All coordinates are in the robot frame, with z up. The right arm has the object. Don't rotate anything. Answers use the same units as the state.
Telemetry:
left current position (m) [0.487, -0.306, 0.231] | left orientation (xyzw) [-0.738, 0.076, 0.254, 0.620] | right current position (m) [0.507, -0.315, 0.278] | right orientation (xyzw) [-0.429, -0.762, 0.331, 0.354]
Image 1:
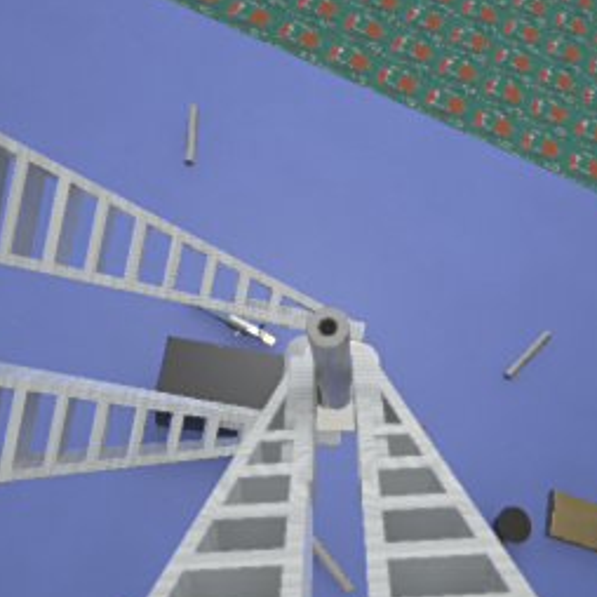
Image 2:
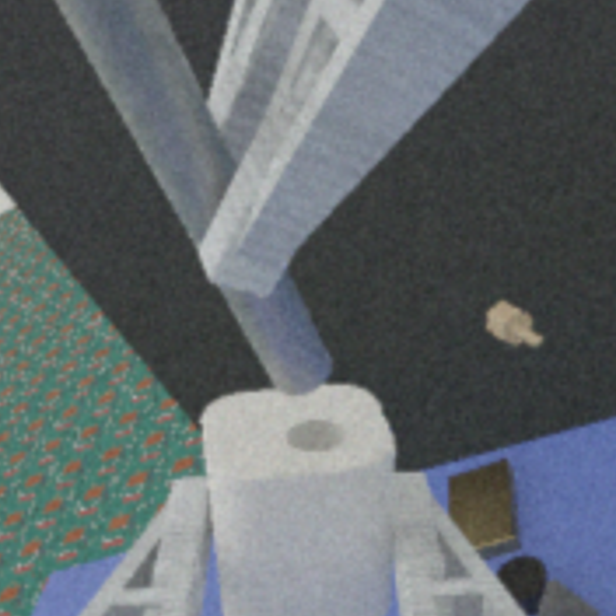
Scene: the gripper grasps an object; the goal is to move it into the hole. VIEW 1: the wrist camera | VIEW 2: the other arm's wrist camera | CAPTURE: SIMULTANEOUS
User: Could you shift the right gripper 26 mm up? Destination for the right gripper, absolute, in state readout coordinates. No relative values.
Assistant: [0.507, -0.315, 0.304]
